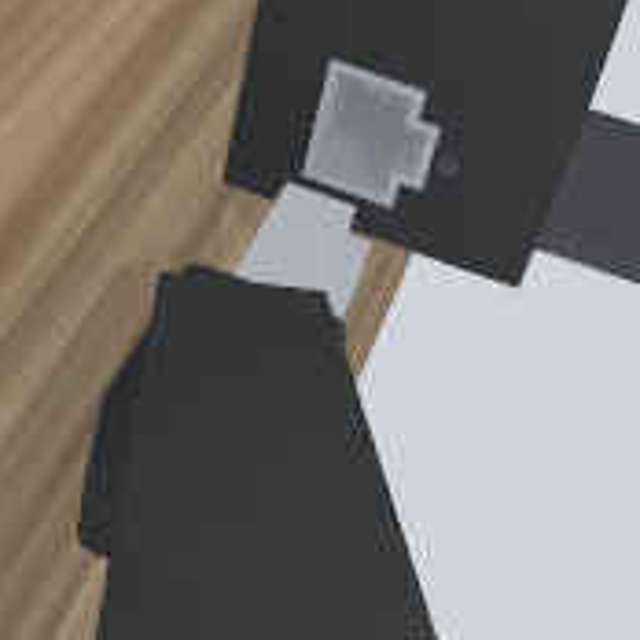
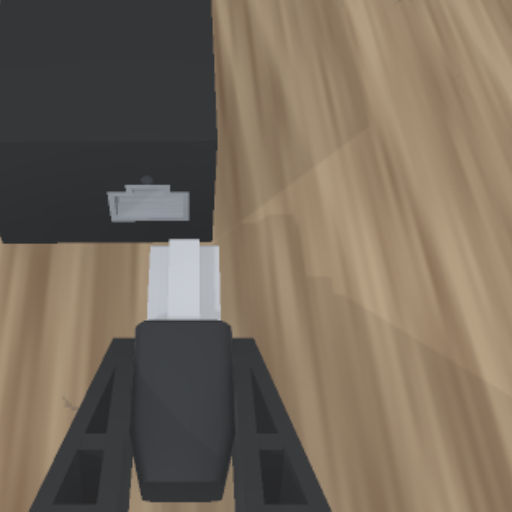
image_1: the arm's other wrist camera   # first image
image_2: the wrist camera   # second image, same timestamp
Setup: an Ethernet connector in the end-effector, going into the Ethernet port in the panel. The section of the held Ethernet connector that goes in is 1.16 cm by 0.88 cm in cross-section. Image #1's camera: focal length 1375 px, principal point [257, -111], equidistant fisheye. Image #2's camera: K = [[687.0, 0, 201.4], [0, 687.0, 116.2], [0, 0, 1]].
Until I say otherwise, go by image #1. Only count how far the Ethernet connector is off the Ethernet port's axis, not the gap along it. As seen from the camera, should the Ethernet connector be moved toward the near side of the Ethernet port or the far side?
near
